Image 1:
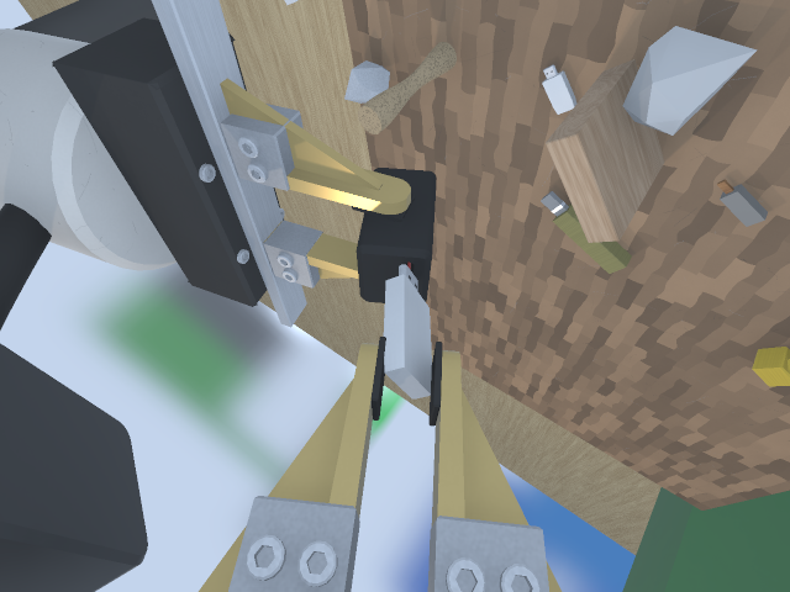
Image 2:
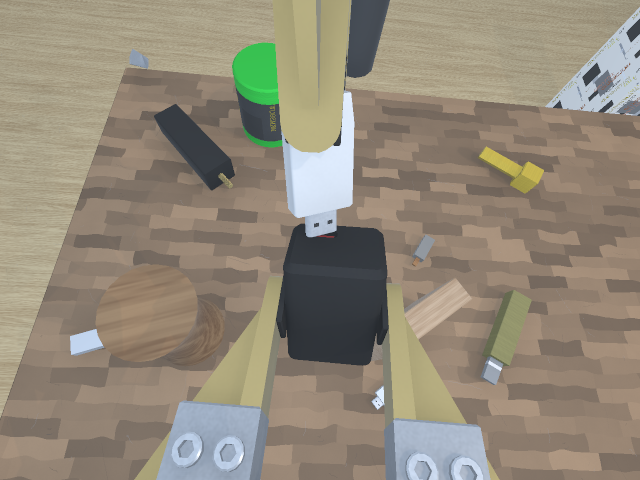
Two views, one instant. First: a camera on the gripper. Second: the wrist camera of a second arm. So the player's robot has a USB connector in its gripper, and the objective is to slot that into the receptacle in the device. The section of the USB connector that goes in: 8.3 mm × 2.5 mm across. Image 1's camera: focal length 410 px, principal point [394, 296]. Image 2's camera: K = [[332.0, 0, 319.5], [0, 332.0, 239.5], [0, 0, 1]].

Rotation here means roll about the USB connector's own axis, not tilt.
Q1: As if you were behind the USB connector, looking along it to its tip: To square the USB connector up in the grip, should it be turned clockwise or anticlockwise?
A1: Clockwise

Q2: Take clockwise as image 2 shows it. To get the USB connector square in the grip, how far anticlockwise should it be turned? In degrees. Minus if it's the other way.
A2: -29

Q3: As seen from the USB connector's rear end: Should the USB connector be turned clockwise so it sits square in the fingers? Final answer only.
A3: Yes
